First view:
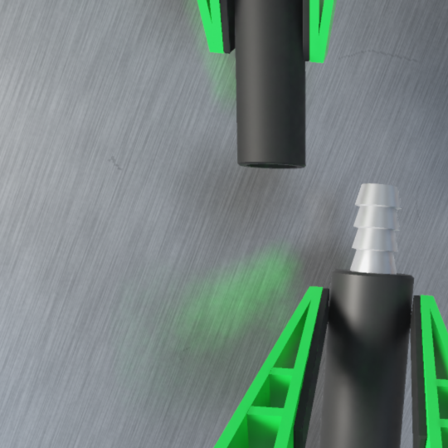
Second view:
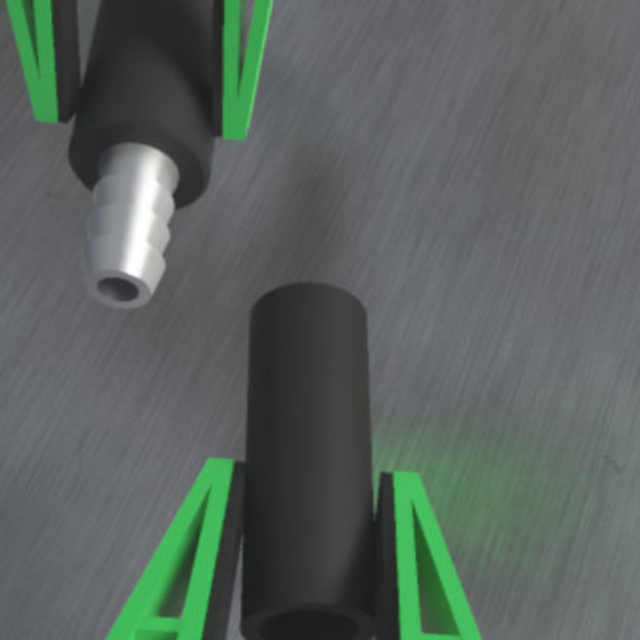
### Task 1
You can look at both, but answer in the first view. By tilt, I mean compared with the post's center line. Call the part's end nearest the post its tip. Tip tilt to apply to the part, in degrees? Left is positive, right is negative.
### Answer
+4°
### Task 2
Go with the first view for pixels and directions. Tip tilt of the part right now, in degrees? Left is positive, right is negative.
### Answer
-4°
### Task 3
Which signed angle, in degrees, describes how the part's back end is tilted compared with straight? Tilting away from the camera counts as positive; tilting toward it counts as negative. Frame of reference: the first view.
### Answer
-3°
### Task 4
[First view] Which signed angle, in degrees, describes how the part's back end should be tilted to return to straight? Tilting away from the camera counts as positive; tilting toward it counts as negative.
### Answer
+3°
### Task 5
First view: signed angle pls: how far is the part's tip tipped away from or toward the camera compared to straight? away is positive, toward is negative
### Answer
+3°
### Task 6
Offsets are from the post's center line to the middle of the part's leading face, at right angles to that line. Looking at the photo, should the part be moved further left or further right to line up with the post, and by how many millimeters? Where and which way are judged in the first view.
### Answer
Further right, 22.1 mm
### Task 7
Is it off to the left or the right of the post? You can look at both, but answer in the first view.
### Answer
left
